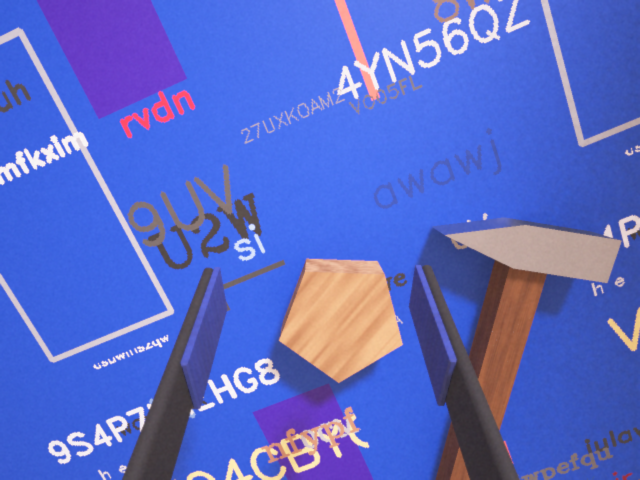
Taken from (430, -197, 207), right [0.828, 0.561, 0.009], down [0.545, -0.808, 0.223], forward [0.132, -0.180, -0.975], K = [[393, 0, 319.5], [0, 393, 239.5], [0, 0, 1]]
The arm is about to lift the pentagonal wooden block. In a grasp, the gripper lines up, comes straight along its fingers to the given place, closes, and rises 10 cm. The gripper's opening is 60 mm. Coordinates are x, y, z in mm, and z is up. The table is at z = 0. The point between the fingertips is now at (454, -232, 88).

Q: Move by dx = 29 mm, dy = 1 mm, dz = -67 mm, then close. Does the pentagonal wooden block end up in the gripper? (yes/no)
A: no
